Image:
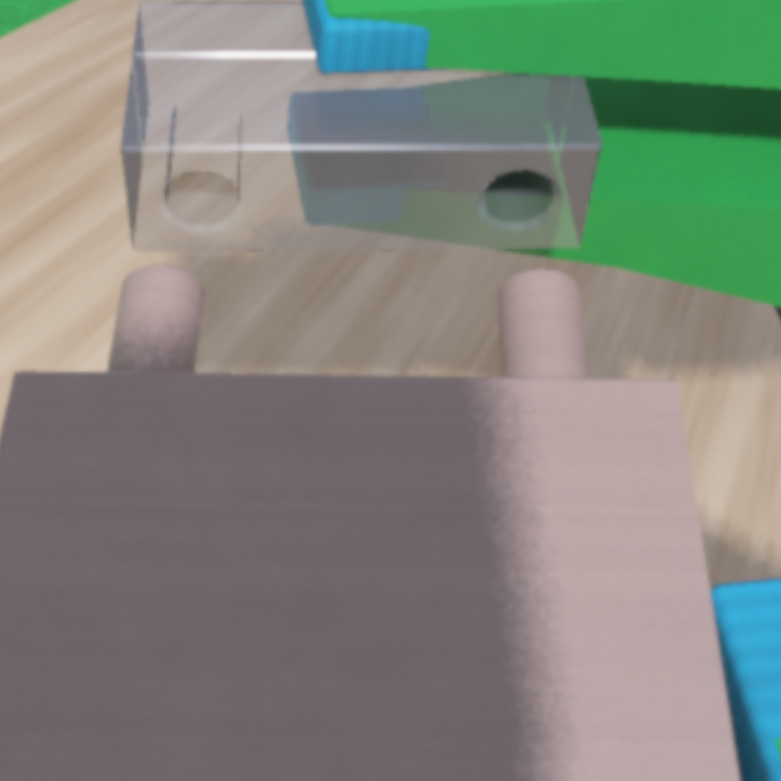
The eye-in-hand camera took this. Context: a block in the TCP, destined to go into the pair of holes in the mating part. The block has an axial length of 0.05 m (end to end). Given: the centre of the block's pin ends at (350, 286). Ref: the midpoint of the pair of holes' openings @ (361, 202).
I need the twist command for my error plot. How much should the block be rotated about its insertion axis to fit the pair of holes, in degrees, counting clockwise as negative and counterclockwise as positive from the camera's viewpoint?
-3°
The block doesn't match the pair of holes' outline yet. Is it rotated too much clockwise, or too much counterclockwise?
It's rotated too much counterclockwise.
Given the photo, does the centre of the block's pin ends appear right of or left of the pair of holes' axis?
left
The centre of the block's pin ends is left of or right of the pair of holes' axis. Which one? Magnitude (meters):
0.0014 m left
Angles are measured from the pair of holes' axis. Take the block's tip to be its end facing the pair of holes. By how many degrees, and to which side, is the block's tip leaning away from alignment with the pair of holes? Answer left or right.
4 degrees, right
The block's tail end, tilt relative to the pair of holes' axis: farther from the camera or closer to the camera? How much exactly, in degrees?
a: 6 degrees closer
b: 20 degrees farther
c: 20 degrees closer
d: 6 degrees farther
d
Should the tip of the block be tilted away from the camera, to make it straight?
Yes
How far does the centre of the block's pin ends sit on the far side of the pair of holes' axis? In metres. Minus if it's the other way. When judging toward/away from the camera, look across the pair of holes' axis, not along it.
-0.0084
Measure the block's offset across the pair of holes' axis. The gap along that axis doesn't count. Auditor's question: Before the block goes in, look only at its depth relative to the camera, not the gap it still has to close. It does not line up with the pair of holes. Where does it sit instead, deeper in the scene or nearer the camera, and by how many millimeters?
Nearer the camera, 8.4 mm
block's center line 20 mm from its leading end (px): (342, 513)
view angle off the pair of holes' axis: 45 degrees
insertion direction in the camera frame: [-0.05, -0.67, 0.74]
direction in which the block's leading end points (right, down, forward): [0.02, -0.75, 0.67]
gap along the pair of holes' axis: 0.0182 m
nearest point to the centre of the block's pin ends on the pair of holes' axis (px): (371, 349)
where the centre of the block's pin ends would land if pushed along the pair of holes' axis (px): (342, 138)
